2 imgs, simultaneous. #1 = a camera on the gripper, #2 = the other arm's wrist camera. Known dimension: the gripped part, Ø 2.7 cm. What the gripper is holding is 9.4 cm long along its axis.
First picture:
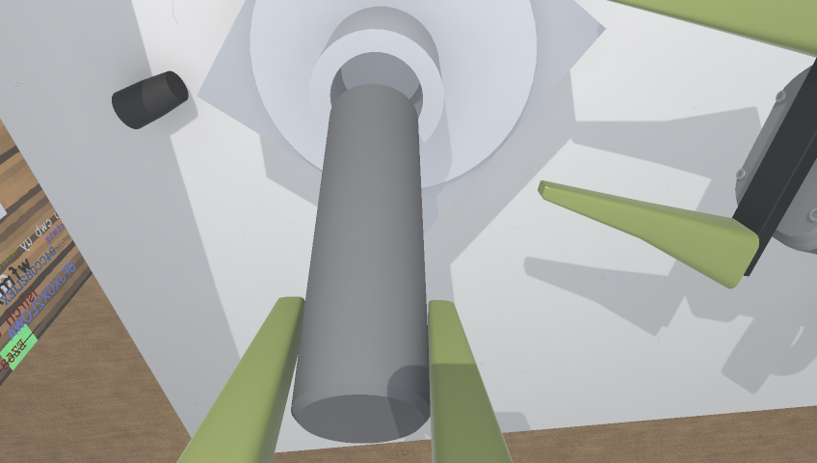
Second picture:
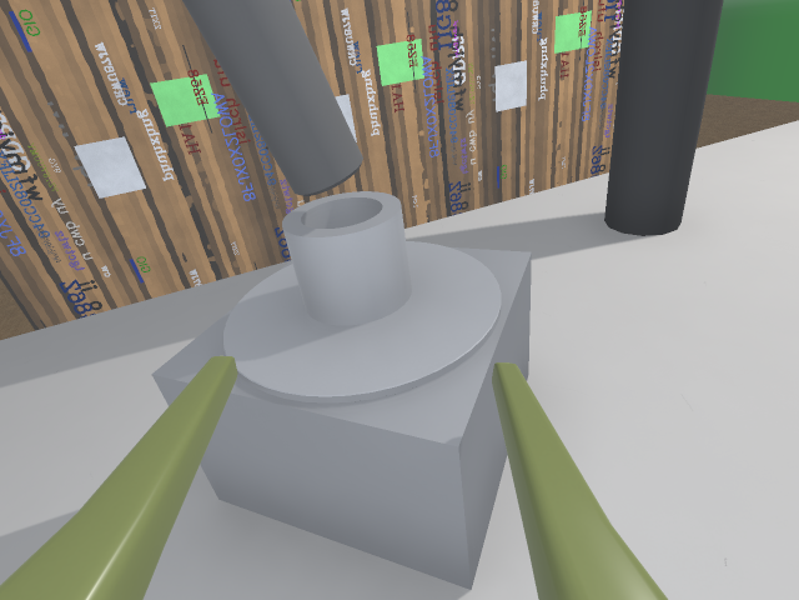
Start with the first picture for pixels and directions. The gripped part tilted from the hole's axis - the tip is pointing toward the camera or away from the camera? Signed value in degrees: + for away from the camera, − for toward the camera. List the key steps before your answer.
Tip at (374, 118)
50 mm back along its center line: (368, 245)
If it were straight, that would be at (360, 200)
The difference has a component of 46.7 px away from the camera
At about 3.56 px/mm, that's 46.7 / 3.56 = 13.1 mm
Its tail end leans asin(13.1 / 50) = 15° that way, so its tip points toward the camera
=> -15
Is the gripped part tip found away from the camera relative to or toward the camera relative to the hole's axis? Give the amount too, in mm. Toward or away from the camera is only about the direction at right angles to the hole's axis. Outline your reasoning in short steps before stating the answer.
The first picture: tip at (374, 118), hole at (376, 99)
The second picture: tip at (329, 177), hole at (341, 212)
Let g be the gap along the axis, d the offset away from the first picture's camera, and s the offset to the right in the first picture
s ≈ 0.2 mm
In the first picture it looks 5.9 mm out along the axis: 0.34 g + 0.94 d = 5.9
In the second picture it looks 12.3 mm out along the axis: 0.94 g + 0.05 d - 0.33 s = 12.3
Solving: g = 13.1 mm, d = 1.5 mm
=> 1.5 mm away
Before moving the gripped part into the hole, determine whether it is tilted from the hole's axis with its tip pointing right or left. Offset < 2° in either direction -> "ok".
left
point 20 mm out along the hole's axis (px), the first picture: (372, 122)
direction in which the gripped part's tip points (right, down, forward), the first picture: [-0.02, -0.75, 0.66]
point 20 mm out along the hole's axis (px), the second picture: (330, 156)
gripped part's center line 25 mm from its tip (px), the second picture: (293, 107)
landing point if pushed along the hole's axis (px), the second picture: (337, 212)
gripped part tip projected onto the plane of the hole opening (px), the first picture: (376, 104)
